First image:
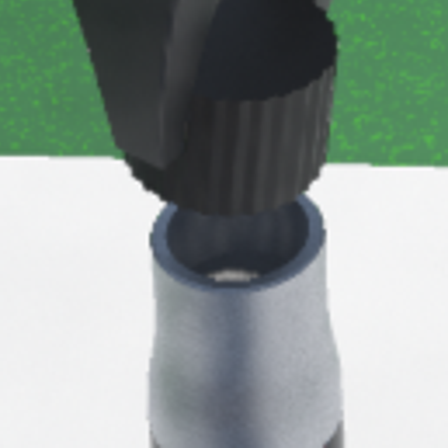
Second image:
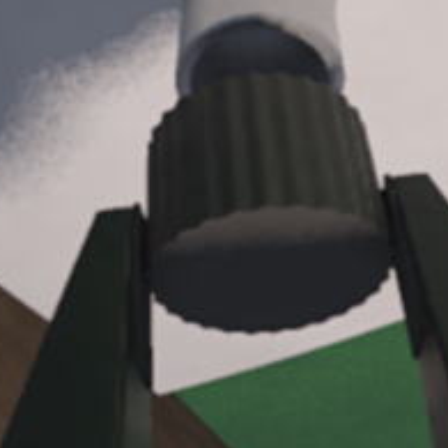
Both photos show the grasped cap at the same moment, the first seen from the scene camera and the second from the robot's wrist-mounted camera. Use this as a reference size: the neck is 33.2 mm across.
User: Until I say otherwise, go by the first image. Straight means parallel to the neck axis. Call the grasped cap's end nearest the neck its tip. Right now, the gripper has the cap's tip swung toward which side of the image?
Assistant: Left
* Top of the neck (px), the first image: (237, 230)
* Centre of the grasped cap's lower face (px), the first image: (224, 148)
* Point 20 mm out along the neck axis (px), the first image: (233, 146)
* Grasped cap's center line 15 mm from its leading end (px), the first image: (230, 83)
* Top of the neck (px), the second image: (260, 85)
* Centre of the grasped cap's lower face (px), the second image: (257, 151)
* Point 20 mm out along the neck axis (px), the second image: (262, 160)
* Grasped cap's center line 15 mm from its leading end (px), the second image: (265, 222)
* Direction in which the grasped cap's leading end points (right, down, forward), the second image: [-0.09, -0.68, 0.73]
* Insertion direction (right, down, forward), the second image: [-0.01, -0.62, 0.78]
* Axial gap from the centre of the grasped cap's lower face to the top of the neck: 19 mm
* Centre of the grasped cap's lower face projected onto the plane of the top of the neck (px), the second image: (255, 79)
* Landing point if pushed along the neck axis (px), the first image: (228, 229)
